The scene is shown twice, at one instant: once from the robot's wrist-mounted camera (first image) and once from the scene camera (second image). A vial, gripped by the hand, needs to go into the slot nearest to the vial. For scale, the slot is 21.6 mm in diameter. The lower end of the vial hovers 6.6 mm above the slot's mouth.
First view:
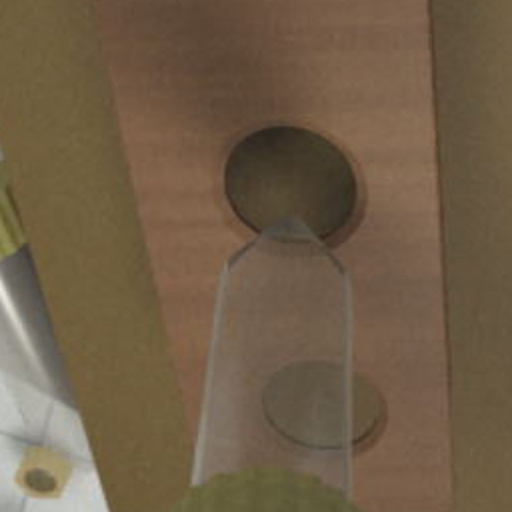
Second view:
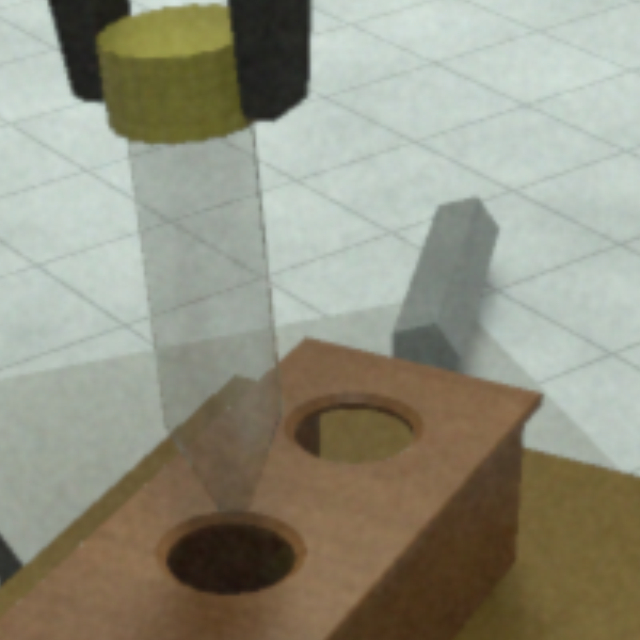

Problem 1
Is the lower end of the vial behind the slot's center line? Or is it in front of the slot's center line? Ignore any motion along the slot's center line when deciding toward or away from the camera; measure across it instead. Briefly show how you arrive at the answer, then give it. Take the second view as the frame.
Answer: The second view: tip at (234, 509), slot at (230, 551)
The first view: tip at (289, 227), slot at (289, 191)
Let g be the gap along the axis, d the offset away from the second view's camera, and s the offset to the right in the second view
s ≈ 0.8 mm
In the second view it looks 7.0 mm out along the axis: 0.83 g + 0.55 d = 7.0
In the first view it looks 1.5 mm across the axis (right is positive): 0.76 d - 0.65 s = 1.5
Solving: g = 6.7 mm, d = 2.7 mm
So: behind
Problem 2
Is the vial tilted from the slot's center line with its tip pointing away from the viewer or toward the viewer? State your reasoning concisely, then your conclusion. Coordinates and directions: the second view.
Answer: If it were straight, the vial would be seen about 58° from end-on
It's seen about 61° from end-on
Its rear end leans 61 - 58 = 3° away from the viewer, so its tip points toward the viewer
So: toward
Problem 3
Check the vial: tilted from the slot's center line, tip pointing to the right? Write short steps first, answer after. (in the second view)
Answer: Tip at (234, 509)
50 mm back along its center line: (201, 228)
If it were straight, that would be at (227, 233)
The difference has a component of 25.9 px to the left
At about 6.52 px/mm, that's 25.9 / 6.52 = 4.0 mm
Its rear end leans asin(4.0 / 50) = 5° that way, so its tip points to the right
So: yes
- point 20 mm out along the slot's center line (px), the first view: (271, 261)
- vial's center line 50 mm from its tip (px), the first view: (274, 439)
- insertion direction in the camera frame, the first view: [0.06, -0.65, 0.76]
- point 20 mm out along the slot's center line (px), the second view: (228, 448)
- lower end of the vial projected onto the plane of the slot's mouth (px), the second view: (235, 542)
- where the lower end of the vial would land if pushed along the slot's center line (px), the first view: (295, 205)
